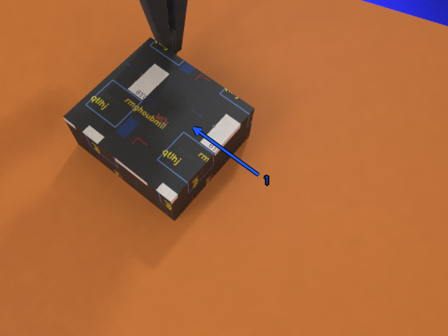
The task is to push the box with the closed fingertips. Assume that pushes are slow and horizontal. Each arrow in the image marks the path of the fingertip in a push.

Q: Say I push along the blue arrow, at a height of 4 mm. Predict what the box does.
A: It slides, and turns counterclockwise by about 15° (seen from above).

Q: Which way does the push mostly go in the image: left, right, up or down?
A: left

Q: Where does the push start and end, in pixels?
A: From [257, 174] to [194, 128]
